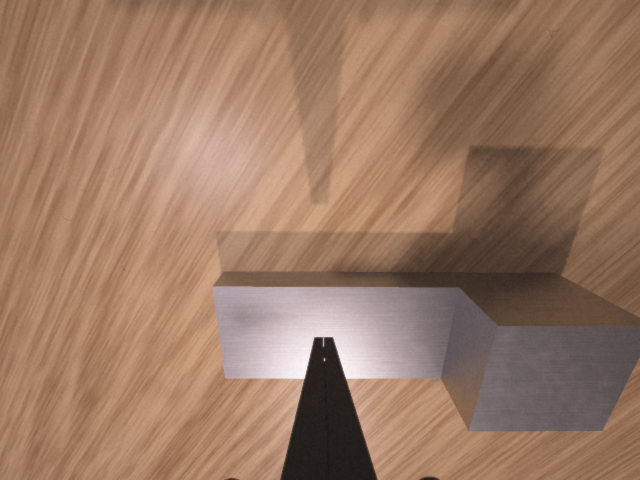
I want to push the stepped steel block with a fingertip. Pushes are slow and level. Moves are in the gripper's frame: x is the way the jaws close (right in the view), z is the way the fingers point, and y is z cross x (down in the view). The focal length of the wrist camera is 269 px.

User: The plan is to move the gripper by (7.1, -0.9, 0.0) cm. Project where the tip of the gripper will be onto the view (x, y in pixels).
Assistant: (519, 318)

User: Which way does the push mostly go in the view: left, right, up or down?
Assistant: right

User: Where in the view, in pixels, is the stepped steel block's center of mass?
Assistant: (436, 336)

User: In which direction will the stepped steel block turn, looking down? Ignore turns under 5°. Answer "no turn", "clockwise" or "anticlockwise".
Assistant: clockwise
